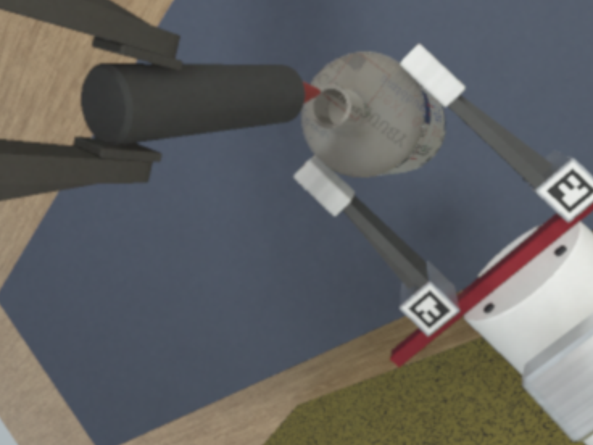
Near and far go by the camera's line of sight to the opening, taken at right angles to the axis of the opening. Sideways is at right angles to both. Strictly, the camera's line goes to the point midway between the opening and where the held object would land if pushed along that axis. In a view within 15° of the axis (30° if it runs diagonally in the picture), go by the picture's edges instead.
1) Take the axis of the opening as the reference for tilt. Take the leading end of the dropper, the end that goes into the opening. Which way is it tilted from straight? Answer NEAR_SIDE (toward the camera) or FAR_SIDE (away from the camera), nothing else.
NEAR_SIDE

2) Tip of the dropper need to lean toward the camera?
No

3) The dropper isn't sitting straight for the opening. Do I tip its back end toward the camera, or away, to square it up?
Toward

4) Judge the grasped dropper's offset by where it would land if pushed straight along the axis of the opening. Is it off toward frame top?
Yes

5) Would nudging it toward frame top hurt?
Yes

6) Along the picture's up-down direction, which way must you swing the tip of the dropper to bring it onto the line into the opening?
Downward

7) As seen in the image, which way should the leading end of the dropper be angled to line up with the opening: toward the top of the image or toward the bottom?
bottom

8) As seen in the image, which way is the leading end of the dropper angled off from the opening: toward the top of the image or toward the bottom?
top

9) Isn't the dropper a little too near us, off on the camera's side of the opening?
Yes

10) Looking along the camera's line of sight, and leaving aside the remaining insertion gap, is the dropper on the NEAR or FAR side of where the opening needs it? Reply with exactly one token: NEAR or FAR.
NEAR
